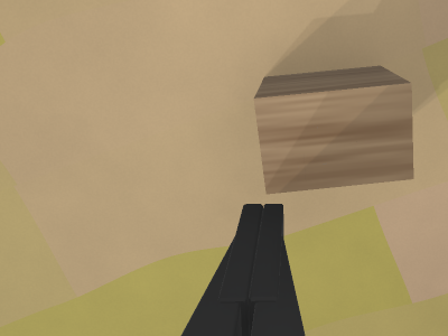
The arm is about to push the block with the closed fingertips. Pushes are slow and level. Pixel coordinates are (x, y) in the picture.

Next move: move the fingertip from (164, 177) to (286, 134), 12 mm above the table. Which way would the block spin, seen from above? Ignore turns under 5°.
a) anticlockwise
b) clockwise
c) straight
c
